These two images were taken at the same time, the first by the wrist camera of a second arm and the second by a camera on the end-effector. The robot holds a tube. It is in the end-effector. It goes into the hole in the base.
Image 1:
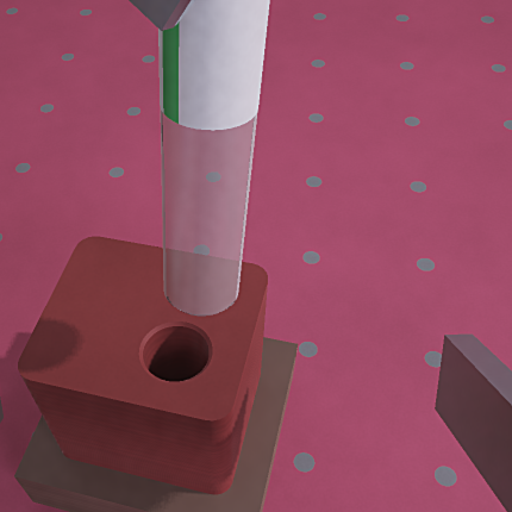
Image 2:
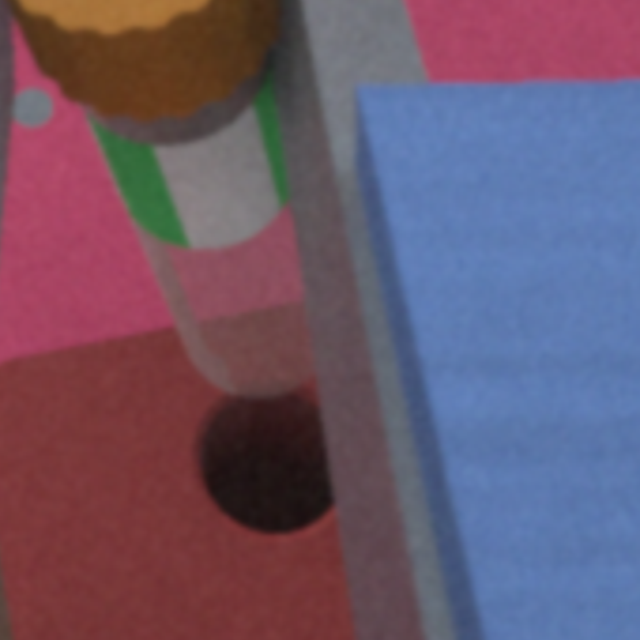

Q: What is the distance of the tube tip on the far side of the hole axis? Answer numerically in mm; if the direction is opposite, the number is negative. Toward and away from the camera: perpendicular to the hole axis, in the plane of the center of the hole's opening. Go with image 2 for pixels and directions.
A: 6.0

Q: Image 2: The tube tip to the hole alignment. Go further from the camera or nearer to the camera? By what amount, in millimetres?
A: 6.0 mm nearer

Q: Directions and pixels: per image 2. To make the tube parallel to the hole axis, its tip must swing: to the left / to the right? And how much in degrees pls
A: 9° left
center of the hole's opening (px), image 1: (175, 351)
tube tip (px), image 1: (200, 292)
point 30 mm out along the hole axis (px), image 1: (164, 264)
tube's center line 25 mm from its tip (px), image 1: (205, 183)
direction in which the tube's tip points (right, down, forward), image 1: [-0.02, 0.65, 0.76]
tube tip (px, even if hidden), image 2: (259, 326)
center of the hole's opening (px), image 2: (273, 458)
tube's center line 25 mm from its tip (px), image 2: (227, 227)
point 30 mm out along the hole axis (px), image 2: (288, 365)
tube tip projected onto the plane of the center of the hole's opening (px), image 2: (251, 398)
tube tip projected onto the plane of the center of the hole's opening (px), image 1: (204, 354)

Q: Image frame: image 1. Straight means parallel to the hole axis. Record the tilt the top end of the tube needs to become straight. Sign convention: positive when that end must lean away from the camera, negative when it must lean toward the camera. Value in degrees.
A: -7°
